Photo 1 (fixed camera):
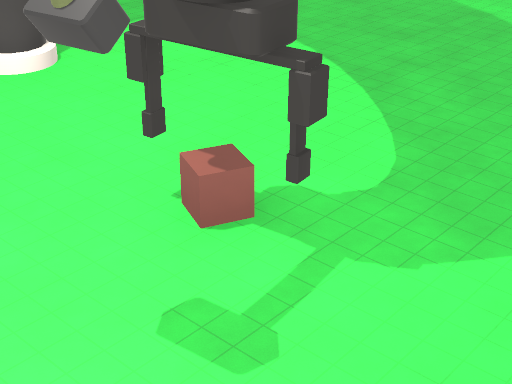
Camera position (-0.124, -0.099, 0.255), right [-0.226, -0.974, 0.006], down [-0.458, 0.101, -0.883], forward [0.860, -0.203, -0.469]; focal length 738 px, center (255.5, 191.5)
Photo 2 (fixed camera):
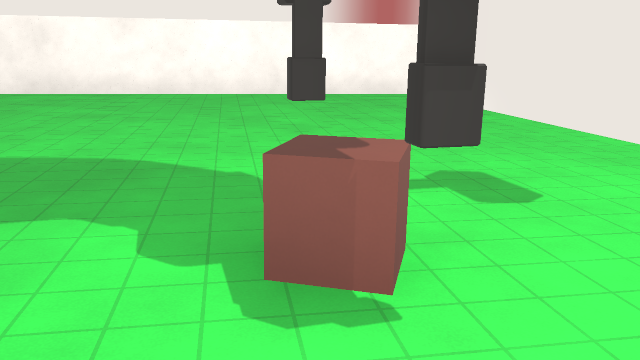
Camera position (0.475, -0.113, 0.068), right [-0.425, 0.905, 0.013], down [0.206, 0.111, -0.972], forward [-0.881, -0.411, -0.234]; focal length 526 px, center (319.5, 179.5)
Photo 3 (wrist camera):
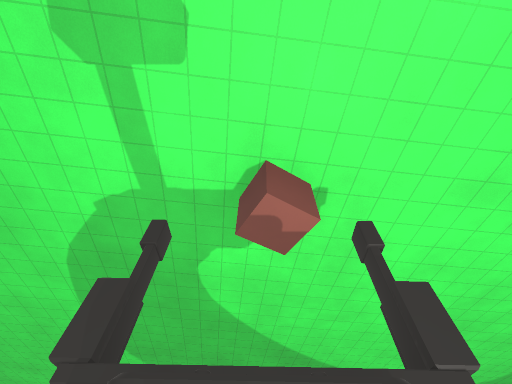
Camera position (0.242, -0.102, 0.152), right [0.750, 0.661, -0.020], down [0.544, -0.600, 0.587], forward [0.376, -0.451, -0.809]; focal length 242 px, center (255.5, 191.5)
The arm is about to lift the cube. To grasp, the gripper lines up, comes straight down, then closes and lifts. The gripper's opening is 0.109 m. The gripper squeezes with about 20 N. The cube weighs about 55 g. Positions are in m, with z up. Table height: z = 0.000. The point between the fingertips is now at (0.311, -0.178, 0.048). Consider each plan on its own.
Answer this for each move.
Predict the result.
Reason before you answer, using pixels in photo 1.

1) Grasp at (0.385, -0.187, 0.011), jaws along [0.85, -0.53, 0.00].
Open fingertips: (188, 187) and (240, 130)
Their height above the table: 0.011 m
Way in: a finger hits the cube at (182, 156).
Answer: A finger hits the cube on the way in.

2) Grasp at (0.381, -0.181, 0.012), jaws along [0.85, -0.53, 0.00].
Open fingertips: (180, 190) and (234, 132)
Their height above the table: 0.012 m
Way in: a finger hits the cube at (183, 157).
Answer: A finger hits the cube on the way in.

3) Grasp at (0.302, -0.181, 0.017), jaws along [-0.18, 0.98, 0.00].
Open fingertips: (150, 216) and (302, 186)
Their height above the table: 0.017 m
Way in: clear.
The fingers overlap it by 0.022 m from their tips.
Width at the pads: 0.039 m
Once gripped, the pads press on it head-on.
Weight: about 55 g
Center of mass: (216, 184), 0.019 m horizontally from the middle of where it's gripped
The pads can hold that.
Answer: It's held firmly, and lifts cleanly.

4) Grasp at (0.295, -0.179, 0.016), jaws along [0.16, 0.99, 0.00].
Open fingertips: (144, 210) and (309, 205)
Their height above the table: 0.016 m
Way in: clear.
The fingers overlap it by 0.023 m from their tips.
They meet a corner or a slope.
That's too steep for friction to hold.
Answer: It slips out as the fingers close.

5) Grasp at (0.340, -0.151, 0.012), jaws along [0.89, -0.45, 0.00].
Open fingertips: (150, 224) and (201, 155)
Their height above the table: 0.012 m
Way in: clear.
The fingers overlap it by 0.027 m from their tips.
They meet a corner or a slope.
That's too steep for friction to hold.
Answer: It slips out as the fingers close.

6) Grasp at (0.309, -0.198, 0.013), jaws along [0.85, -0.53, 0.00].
Open fingertips: (222, 239) and (275, 166)
Their height above the table: 0.013 m
Way in: clear.
The fingers overlap it by 0.027 m from their tips.
They meet a corner or a slope.
That's too steep for friction to hold.
Answer: It slips out as the fingers close.

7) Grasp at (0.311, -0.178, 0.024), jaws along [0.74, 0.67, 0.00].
Open fingertips: (161, 166) and (290, 209)
Their height above the table: 0.024 m
Way in: clear.
The fingers overlap it by 0.015 m from their tips.
Width at the pads: 0.046 m
Once gripped, the pads press on it about 10° from head-on.
Weight: about 55 g
Center of mass: (216, 184), 0.008 m horizontally from the middle of where it's gripped
The pads can hold that.
Answer: It's held firmly, and lifts cleanly.

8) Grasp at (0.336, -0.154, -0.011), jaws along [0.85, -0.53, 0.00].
Open fingertips: (150, 255) and (211, 184)
Their height above the table: -0.011 m
Way in: a finger hits the table at (206, 166).
Answer: A finger hits the table on the way in.
